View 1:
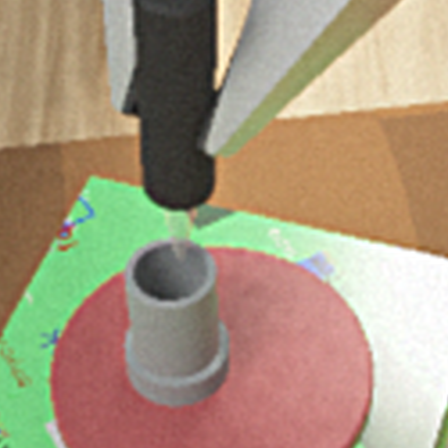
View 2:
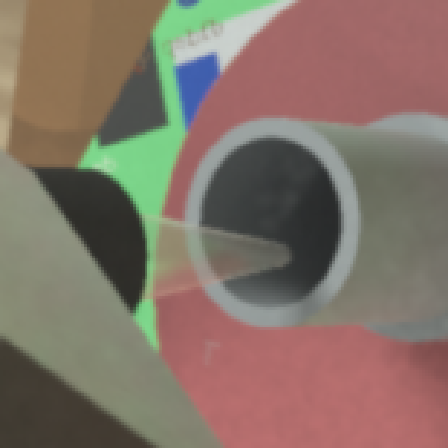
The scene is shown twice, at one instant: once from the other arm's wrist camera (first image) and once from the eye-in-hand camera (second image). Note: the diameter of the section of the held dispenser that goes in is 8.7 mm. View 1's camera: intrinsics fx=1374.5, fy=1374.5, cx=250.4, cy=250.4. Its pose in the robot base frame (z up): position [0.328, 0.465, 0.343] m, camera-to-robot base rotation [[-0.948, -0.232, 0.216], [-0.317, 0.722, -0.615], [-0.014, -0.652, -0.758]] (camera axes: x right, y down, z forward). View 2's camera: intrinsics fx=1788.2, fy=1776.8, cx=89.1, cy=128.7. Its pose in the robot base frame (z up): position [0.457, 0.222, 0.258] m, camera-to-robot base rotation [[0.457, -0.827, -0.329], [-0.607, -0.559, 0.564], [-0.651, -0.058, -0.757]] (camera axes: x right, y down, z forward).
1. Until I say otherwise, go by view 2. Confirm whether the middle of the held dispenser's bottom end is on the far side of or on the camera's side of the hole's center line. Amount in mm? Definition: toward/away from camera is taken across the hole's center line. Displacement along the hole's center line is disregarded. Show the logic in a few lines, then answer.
View 2: leading end at [283, 254], hole at [268, 222]
View 1: leading end at [180, 256], hole at [170, 271]
Let g be the gap along the axis, d the offset away from view 2's camera, and s the offset downward in view 2
s ≈ 2.9 mm
In view 2 it looks -1.3 mm out along the axis: 0.57 g + 0.82 d - 0.01 s = -1.3
In view 1 it looks 3.0 mm out along the axis: 0.64 g - 0.75 d + 0.14 s = 3.0
Solving: g = 1.2 mm, d = -2.4 mm
Final answer: Camera's side, 2.4 mm
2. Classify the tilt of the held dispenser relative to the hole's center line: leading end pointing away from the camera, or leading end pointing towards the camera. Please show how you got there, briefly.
If it were straight, the held dispenser would be seen about 34° from end-on
It's seen about 40° from end-on
Its rear end leans 40 - 34 = 6° away from the camera, so its leading end points towards the camera
Final answer: Towards
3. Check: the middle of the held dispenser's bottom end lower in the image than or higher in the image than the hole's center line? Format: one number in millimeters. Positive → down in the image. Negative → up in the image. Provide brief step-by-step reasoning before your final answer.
Leading end at [283, 254], hole at [268, 222]
Gap along the axis ≈ 1.2 mm
Pushed straight in, it lands at [290, 254]
Its miss has a component of 32.2 px down in the image
Scale that way ≈ 11.09 px/mm
Offset = 32.2 / 11.09 = 2.9 mm
Final answer: 2.9
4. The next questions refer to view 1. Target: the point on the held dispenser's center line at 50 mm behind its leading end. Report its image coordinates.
[177, 93]
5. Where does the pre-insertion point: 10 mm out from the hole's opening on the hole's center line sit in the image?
[167, 240]
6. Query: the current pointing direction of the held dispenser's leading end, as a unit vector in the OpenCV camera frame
[-0.03, 0.58, 0.81]
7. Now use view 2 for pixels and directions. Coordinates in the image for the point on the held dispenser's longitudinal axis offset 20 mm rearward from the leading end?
[123, 257]
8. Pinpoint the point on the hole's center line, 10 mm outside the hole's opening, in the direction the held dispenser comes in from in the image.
[202, 220]
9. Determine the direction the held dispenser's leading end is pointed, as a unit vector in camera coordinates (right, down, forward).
[0.72, 0.04, 0.69]
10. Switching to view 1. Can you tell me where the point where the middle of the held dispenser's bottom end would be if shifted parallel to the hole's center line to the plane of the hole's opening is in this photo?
[180, 260]
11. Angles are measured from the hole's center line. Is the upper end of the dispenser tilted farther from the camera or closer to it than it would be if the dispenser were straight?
closer
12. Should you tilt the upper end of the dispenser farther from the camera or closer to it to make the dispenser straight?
farther
